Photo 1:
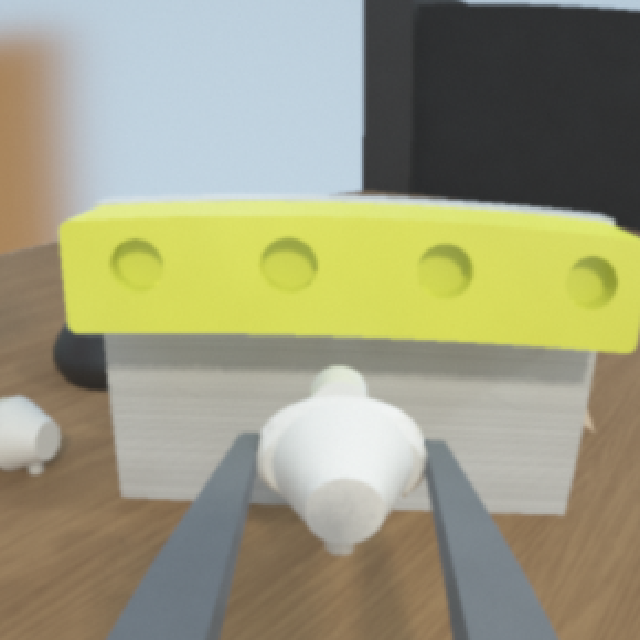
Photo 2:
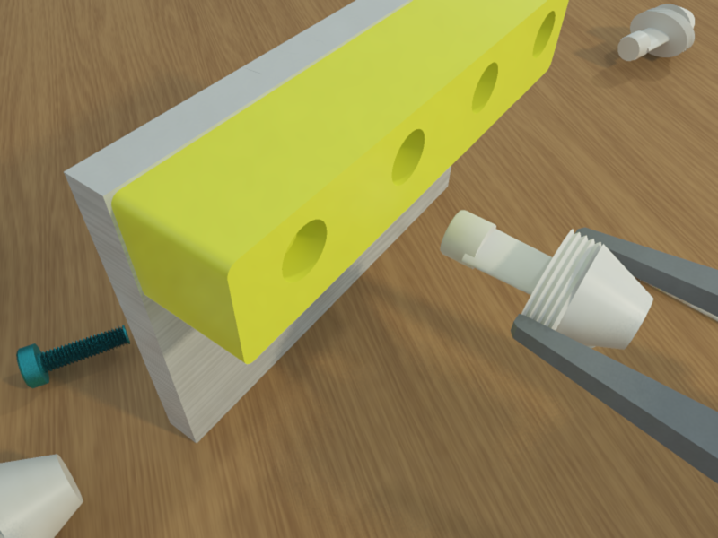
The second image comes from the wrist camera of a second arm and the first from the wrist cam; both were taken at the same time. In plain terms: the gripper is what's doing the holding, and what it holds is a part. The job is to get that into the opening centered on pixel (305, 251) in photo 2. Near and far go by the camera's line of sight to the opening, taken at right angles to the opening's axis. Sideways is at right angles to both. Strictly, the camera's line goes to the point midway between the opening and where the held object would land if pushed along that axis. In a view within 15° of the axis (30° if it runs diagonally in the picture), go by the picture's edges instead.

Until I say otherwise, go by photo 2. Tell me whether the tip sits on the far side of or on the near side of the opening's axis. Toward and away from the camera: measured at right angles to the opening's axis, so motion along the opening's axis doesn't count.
Far side

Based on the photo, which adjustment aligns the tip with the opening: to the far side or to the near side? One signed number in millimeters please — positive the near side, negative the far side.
62.1

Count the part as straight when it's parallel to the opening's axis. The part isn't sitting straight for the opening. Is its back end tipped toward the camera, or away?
Away

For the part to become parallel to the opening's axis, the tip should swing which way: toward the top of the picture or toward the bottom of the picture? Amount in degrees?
0 degrees

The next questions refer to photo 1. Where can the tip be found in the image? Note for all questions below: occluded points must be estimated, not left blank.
(338, 390)

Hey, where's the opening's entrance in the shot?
(136, 265)

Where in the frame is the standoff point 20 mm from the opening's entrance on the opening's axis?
(115, 282)

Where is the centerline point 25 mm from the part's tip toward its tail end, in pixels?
(340, 433)

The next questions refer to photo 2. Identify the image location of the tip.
(451, 231)

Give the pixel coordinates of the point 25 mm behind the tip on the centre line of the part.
(525, 268)

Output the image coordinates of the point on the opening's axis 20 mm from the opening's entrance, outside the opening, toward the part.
(378, 292)

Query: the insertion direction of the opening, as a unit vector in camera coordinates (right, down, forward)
[-0.81, -0.45, 0.38]

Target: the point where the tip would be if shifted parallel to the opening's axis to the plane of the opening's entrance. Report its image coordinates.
(424, 217)

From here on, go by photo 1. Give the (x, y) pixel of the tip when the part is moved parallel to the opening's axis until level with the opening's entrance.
(338, 377)

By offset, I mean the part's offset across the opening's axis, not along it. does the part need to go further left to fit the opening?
yes

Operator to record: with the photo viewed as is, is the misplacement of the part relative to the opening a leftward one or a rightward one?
Rightward
